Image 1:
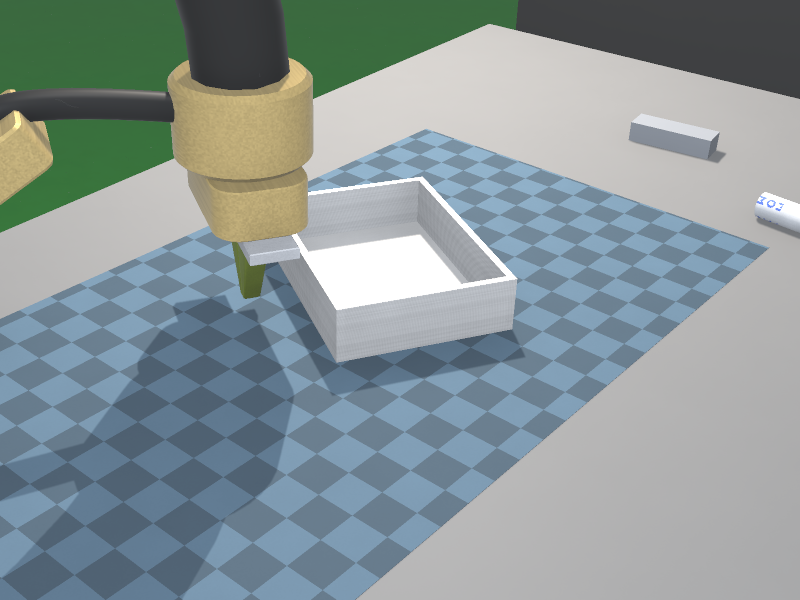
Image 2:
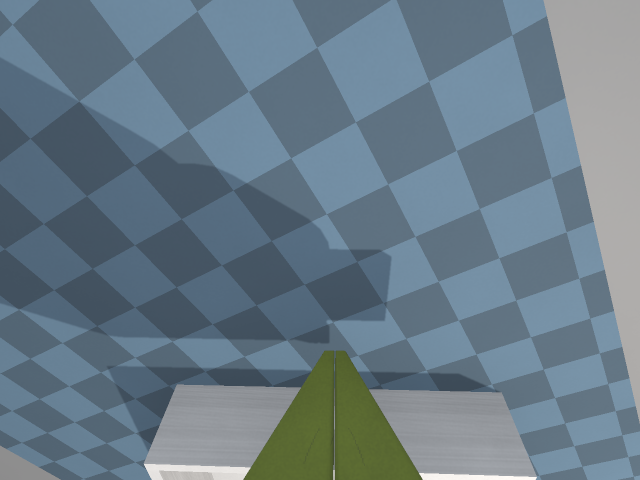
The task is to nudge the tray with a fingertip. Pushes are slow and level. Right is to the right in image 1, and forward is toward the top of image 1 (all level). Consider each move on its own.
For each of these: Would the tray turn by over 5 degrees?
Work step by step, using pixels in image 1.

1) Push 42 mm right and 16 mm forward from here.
Center of mass: (383, 268)
Path: (250, 295) to (332, 281)
Looking along the push, its line passes 1 mm right of the center of mass.
That leaves almost no lever to turn it.
Answer: No.

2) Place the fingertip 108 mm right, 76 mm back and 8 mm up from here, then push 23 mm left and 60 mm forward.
Center of mass: (383, 268)
Path: (467, 373) to (415, 302)
The line of the push goes through the center of mass.
That leaves almost no lever to turn it.
Answer: No.

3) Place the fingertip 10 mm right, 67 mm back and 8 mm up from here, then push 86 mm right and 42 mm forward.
Center of mass: (383, 268)
Path: (254, 355) to (437, 312)
Looking along the push, its line passes 59 mm right of the center of mass.
Pushing on the right turns it counterclockwise.
Answer: Yes.

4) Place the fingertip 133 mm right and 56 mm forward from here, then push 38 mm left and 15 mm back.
Center of mass: (383, 268)
Path: (498, 250) to (432, 261)
Looking along the push, its line passes 4 mm right of the center of mass.
That leaves almost no lever to turn it.
Answer: No.

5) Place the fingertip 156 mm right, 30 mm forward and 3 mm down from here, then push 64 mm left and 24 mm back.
Center of mass: (383, 268)
Path: (543, 279) to (427, 298)
Looking along the push, its line passes 28 mm left of the center of mass.
Pushing on the left turns it clockwise.
Answer: Yes.

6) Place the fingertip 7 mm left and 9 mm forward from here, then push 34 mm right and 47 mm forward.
Center of mass: (383, 268)
Path: (238, 285) to (309, 244)
Looking along the push, its line passes 51 mm left of the center of mass.
Pushing on the left turns it clockwise.
Answer: Yes.
